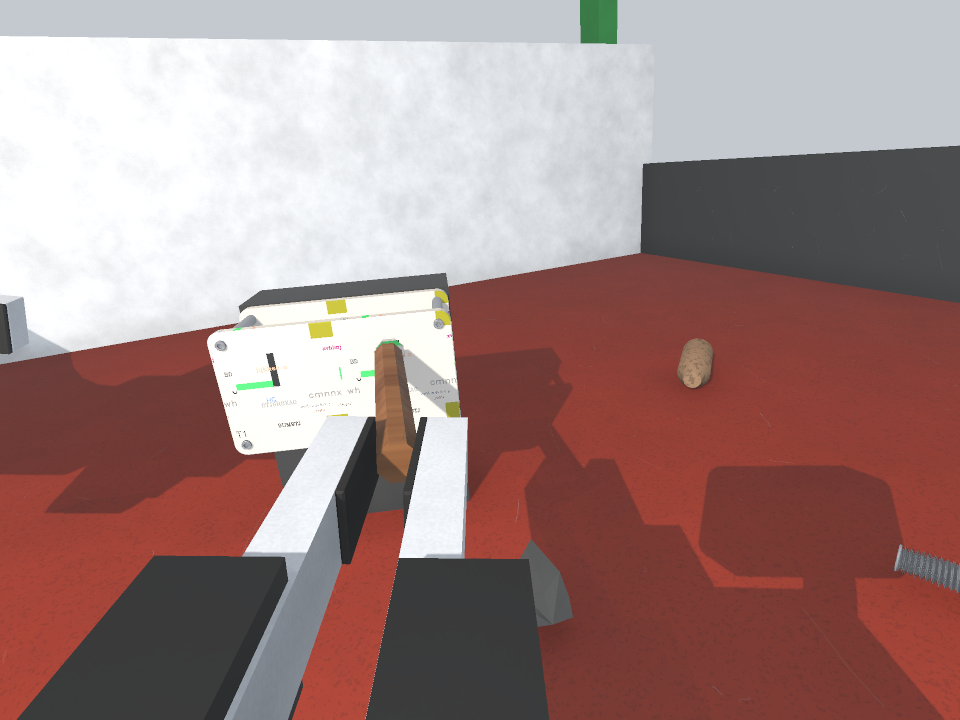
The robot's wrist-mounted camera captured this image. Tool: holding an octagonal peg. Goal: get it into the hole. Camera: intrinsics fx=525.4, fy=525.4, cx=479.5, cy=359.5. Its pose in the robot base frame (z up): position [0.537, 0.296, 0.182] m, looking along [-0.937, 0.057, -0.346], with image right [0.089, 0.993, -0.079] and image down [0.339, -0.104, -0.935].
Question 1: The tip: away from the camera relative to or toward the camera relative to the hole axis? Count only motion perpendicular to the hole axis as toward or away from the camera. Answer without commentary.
toward

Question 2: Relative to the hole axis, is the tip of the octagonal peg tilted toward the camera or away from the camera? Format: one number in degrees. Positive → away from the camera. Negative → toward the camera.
2

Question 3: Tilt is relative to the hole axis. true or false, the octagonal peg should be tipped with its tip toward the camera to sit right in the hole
true

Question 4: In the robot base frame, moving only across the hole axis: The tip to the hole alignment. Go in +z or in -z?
-z

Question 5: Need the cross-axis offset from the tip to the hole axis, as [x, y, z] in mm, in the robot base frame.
[0.0, 0.0, -1.8]

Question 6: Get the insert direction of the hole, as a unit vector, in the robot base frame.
[-1.00, 0.00, 0.00]

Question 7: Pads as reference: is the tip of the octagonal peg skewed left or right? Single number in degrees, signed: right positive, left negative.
-11

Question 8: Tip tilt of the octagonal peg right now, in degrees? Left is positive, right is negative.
+6°

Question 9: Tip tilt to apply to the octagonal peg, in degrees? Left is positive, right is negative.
-6°

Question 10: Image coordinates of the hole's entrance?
(390,352)

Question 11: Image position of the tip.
(388,356)

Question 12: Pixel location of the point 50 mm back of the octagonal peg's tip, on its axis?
(393,406)

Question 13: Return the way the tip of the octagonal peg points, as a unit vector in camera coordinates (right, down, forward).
[-0.19, -0.33, 0.92]

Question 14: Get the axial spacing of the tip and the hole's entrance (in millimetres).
10.0 mm

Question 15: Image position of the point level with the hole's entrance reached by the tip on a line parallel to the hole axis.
(390,348)

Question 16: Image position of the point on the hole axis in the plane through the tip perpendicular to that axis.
(388,360)
